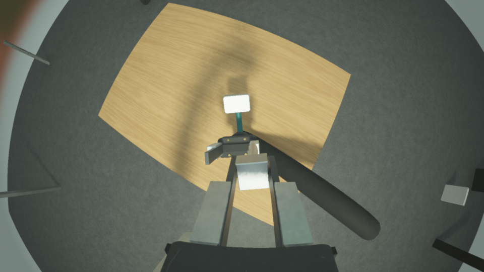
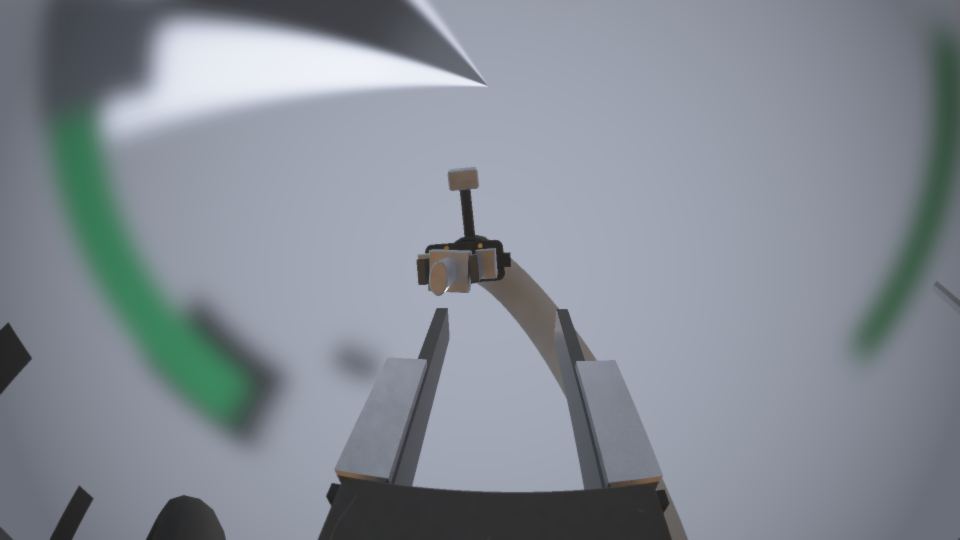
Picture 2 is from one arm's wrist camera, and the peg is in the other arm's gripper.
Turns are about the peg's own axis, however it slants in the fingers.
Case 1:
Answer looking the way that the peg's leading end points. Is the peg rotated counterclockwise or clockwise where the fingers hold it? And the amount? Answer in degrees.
6.4° counterclockwise

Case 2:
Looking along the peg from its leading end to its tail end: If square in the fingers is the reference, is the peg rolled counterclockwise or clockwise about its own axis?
clockwise

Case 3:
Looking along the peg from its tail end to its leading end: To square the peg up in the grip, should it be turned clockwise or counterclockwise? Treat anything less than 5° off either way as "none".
clockwise

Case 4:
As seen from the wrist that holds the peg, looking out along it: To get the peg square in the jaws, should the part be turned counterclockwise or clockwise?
clockwise

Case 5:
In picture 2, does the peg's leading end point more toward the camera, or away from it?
toward
